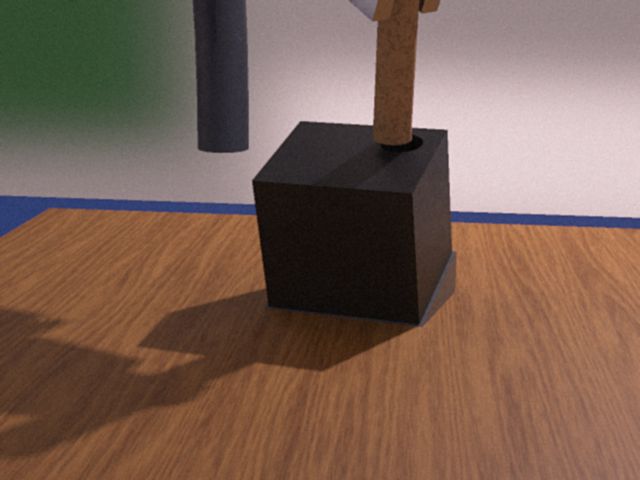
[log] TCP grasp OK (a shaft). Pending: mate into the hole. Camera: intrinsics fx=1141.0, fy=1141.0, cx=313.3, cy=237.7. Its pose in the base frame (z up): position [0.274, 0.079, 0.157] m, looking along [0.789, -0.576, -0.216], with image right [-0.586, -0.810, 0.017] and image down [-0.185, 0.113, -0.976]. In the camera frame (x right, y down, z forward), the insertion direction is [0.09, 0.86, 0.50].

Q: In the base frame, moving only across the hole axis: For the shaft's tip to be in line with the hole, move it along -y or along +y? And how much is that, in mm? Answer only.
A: 4.1 mm -y
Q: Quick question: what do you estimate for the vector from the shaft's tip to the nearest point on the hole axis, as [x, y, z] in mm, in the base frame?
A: [-2.2, -4.1, 0.7]
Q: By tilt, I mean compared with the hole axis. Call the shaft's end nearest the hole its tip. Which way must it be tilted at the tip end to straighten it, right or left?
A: right
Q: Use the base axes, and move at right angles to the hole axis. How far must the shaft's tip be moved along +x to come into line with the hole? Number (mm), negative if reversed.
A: -2.2
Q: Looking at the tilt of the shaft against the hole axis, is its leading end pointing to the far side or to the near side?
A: near side
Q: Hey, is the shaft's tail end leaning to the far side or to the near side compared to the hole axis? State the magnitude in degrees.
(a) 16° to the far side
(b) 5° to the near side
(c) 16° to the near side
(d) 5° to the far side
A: d
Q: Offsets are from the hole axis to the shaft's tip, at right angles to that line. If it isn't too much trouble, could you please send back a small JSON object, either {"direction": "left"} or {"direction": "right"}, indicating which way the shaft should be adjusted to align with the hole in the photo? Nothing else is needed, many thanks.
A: {"direction": "right"}
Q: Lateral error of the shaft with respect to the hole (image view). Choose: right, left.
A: Left
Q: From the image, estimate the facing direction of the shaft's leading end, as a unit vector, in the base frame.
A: [0.18, -0.13, -0.98]
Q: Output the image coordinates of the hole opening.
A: [401, 143]
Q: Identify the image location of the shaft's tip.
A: [391, 137]
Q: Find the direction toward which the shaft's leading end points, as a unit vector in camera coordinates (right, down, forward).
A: [-0.02, 0.90, 0.43]
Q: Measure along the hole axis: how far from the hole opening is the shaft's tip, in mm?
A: 3.6 mm
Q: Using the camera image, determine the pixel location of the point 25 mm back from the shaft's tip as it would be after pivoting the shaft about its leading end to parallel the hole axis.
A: [388, 89]
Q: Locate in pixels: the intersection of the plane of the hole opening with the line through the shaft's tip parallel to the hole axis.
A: [392, 144]
